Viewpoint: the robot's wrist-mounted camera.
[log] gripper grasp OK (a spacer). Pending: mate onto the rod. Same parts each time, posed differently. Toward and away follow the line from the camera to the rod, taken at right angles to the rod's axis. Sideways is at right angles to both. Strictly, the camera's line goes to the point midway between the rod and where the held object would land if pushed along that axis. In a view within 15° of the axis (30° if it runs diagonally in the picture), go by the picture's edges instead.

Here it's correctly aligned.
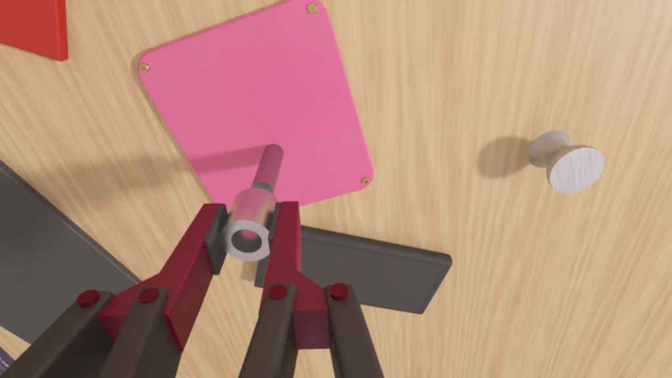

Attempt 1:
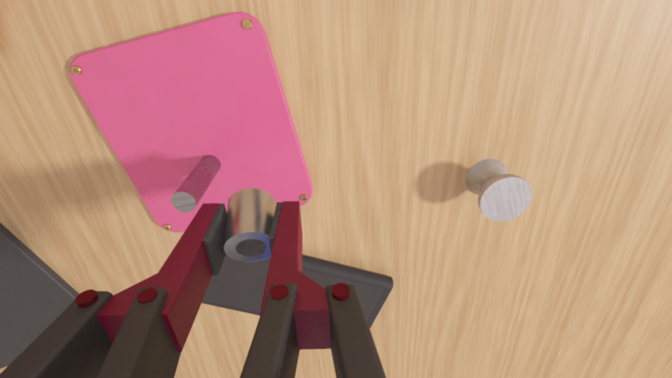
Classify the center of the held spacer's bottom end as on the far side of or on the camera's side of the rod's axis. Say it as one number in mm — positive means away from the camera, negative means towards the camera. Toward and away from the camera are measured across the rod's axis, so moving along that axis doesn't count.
-18.7
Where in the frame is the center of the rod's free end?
(183, 202)
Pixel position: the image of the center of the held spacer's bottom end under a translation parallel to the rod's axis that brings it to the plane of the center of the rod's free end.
(255, 194)

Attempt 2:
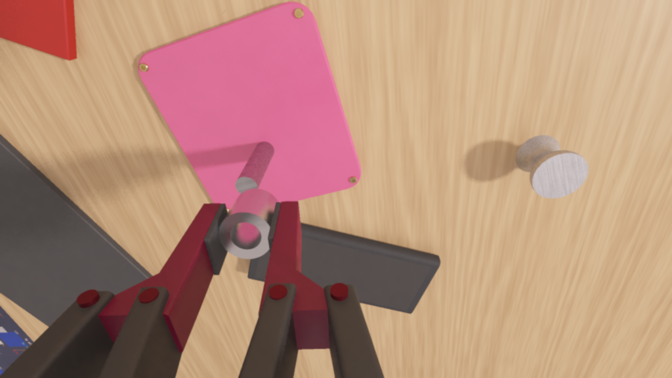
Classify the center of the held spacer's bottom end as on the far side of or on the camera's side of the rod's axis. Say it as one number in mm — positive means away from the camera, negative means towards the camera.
-5.5
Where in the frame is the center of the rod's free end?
(246, 186)
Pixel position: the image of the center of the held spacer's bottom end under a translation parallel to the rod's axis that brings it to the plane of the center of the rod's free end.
(268, 184)

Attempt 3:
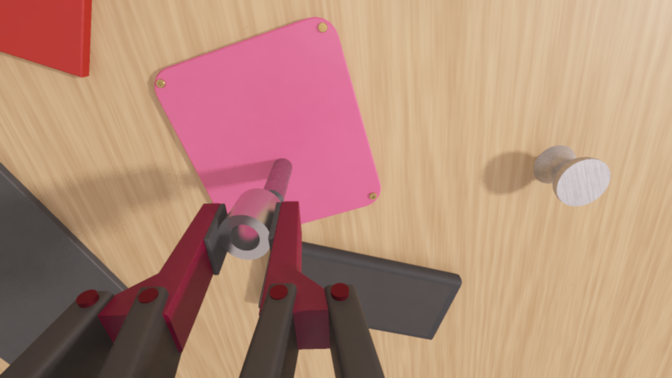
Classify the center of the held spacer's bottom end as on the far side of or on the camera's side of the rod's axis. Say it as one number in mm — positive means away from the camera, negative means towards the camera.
-0.4
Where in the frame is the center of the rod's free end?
(271, 200)
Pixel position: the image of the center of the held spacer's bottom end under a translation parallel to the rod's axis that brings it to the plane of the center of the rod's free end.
(264, 197)

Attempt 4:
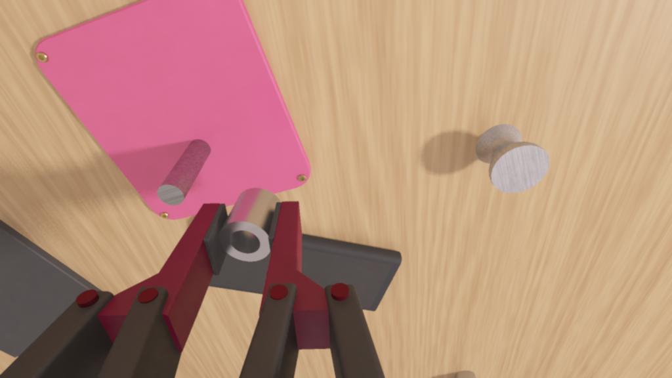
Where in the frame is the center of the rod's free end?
(170, 195)
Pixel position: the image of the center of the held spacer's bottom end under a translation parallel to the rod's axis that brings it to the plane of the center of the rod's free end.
(260, 203)

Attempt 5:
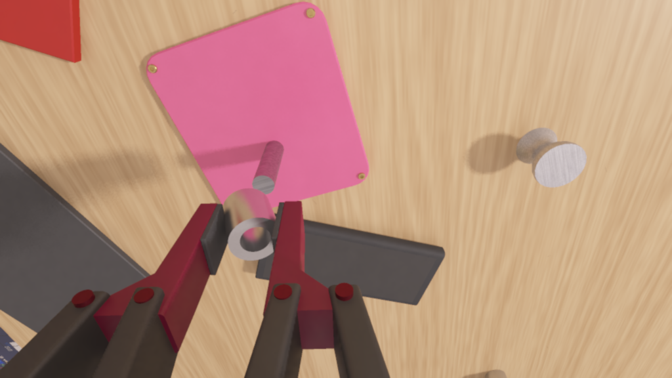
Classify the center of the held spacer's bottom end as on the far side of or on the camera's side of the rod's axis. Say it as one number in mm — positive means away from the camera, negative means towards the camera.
-1.3
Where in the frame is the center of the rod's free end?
(263, 185)
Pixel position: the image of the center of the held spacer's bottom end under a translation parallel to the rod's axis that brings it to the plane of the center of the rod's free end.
(256, 180)

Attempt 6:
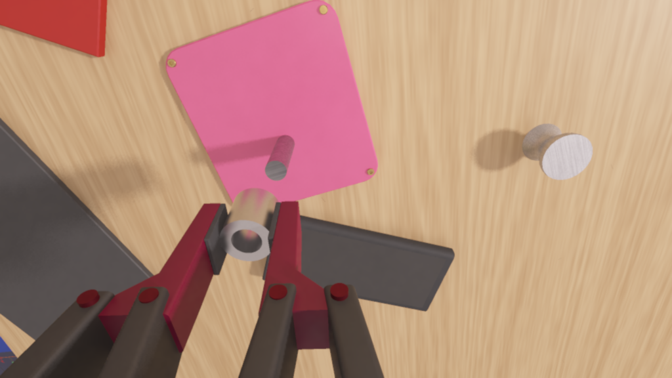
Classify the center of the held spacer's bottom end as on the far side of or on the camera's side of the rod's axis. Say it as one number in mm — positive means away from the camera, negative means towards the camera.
5.1
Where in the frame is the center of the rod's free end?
(275, 170)
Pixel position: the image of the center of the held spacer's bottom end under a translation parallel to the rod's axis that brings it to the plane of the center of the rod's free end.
(268, 178)

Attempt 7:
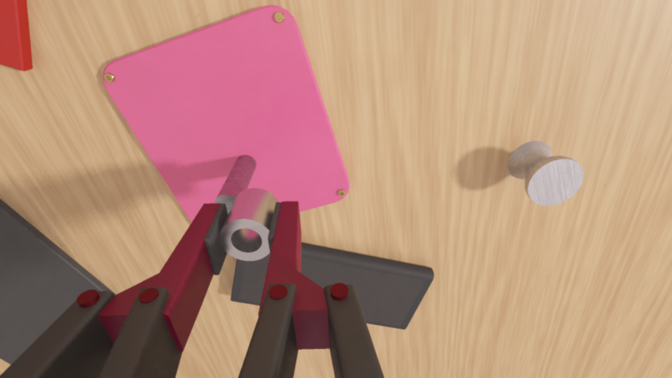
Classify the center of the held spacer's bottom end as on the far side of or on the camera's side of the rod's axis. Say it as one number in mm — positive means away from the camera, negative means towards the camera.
-7.0
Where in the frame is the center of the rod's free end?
(227, 205)
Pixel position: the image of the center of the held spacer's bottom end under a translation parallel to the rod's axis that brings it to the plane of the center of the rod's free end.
(259, 201)
